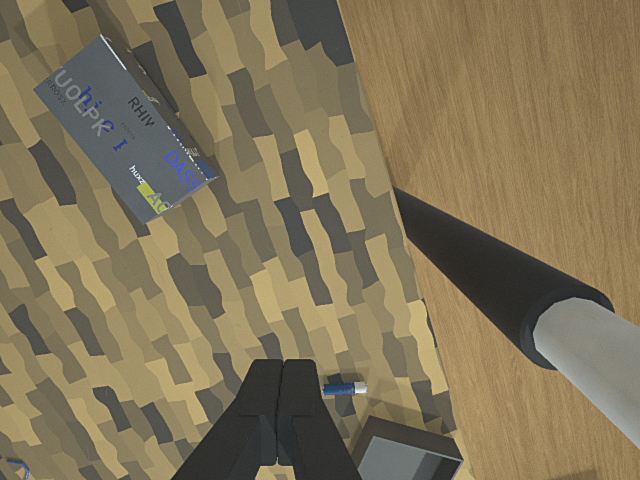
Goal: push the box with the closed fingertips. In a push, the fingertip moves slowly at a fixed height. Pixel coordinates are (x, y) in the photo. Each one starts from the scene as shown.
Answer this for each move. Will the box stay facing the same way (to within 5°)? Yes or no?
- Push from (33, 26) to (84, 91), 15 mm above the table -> Yes
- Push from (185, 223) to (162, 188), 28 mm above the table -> Yes
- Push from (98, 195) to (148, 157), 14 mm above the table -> No
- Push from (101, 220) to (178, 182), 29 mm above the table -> No
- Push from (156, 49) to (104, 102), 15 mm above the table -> No
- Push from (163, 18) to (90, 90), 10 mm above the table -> No
